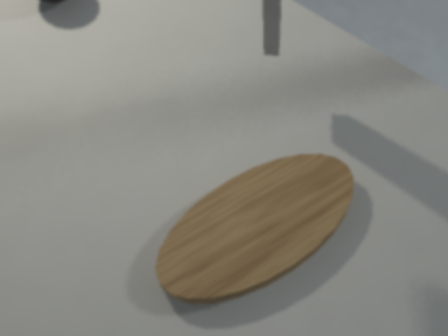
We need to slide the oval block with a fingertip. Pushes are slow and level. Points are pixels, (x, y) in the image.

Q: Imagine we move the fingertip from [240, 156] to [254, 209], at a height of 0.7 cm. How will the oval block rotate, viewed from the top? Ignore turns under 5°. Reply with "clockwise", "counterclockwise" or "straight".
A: straight
